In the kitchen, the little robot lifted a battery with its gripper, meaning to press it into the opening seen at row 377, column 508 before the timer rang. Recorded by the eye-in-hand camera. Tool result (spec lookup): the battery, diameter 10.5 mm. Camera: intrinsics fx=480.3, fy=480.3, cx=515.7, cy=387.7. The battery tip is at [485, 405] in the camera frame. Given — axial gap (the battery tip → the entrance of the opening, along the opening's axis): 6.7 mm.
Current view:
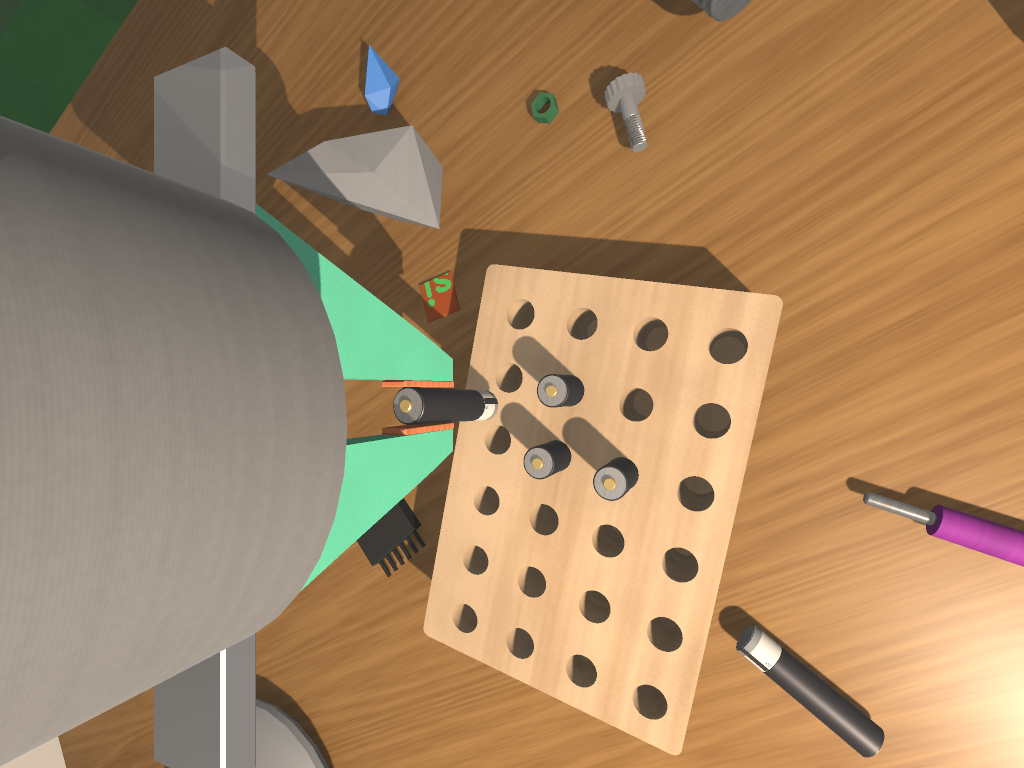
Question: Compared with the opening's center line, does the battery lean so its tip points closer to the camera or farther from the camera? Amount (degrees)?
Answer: closer, 1°
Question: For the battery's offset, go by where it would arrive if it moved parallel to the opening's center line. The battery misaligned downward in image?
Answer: Yes
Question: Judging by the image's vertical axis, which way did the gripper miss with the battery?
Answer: Down
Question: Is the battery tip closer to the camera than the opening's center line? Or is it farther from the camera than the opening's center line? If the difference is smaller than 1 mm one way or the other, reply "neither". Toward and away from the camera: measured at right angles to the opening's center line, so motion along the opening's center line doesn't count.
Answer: farther
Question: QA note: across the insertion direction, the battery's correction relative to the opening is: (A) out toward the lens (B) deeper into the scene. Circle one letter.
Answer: A
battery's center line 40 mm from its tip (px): [416, 405]
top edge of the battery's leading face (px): [485, 391]
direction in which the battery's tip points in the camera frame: [0.42, 0.03, 0.91]
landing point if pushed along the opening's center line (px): [493, 404]
